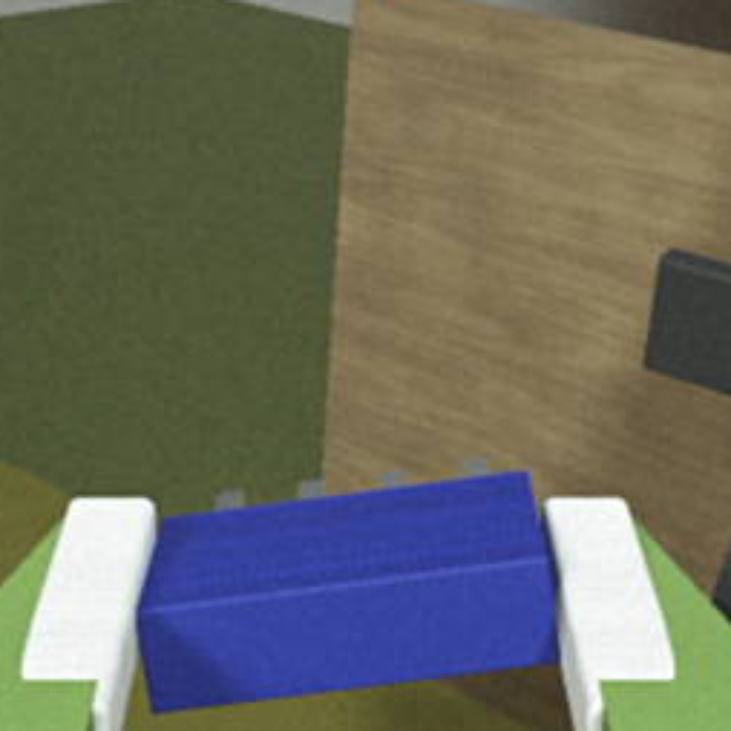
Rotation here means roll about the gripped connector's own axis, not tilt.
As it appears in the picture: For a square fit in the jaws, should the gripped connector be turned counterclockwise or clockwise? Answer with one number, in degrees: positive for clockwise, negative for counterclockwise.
+8
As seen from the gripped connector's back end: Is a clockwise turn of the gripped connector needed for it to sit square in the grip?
Yes
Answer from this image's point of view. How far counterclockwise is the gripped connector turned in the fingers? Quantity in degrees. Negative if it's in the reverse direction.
+8
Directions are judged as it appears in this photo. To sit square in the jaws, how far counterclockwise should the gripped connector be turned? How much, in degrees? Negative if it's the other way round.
-8
